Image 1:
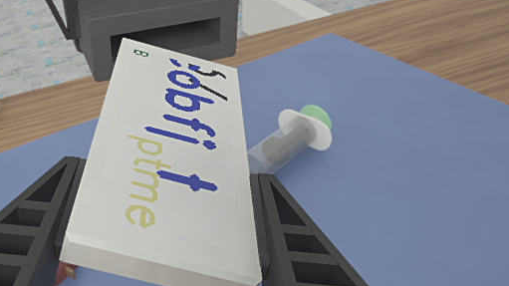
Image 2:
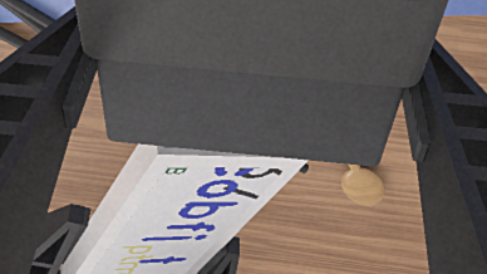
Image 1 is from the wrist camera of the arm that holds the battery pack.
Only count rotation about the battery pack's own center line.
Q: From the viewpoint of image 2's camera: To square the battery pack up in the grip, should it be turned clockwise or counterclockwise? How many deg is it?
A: Clockwise, 12 degrees
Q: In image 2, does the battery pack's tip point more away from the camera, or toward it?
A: Toward
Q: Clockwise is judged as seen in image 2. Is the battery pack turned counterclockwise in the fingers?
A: Yes
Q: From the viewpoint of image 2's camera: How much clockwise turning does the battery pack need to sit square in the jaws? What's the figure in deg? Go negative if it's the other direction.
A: 12
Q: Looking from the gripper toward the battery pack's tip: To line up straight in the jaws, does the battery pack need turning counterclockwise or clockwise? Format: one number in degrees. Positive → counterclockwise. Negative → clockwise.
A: 12
